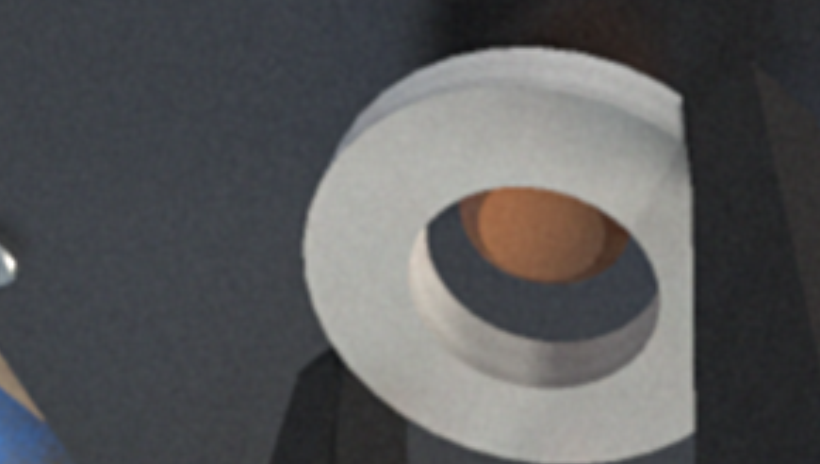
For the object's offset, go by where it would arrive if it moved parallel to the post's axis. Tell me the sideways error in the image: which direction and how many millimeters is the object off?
Right, 0.7 mm
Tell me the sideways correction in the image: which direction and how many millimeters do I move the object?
Left, 0.7 mm
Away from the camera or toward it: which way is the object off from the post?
away
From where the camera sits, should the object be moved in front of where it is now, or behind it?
in front
